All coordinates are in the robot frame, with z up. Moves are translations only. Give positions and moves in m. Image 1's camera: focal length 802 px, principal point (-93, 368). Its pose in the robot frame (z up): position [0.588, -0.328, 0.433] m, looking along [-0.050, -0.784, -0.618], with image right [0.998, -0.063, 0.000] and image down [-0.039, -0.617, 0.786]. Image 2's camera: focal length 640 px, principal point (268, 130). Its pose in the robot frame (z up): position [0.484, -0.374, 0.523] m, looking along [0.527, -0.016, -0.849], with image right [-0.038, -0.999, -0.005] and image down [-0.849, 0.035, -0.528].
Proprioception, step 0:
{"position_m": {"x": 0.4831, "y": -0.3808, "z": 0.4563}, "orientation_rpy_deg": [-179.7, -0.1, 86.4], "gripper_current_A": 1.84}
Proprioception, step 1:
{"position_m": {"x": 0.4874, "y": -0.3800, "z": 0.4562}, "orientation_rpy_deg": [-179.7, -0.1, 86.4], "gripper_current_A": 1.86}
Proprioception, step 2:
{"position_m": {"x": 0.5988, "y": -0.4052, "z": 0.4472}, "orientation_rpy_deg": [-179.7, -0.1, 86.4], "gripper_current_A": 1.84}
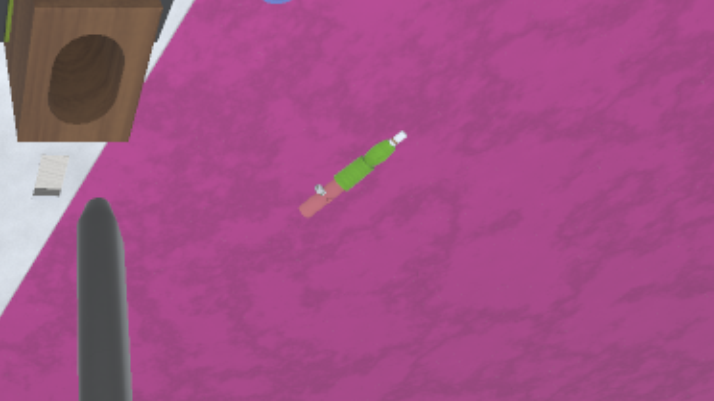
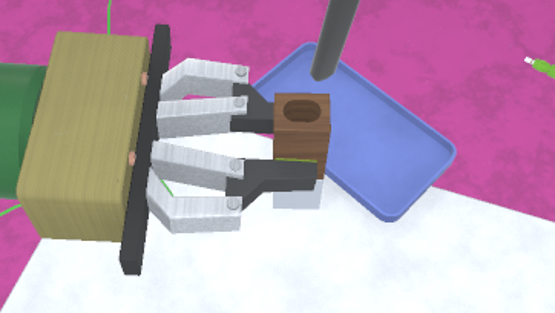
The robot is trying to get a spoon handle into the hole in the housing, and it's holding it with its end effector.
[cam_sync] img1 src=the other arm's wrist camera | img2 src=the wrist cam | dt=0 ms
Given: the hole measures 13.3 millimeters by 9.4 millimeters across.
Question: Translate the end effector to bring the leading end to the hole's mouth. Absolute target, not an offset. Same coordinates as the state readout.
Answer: {"x": 0.5992, "y": -0.4000, "z": 0.4270}
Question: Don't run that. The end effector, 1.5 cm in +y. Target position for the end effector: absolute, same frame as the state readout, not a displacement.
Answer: {"x": 0.5988, "y": -0.3902, "z": 0.4472}
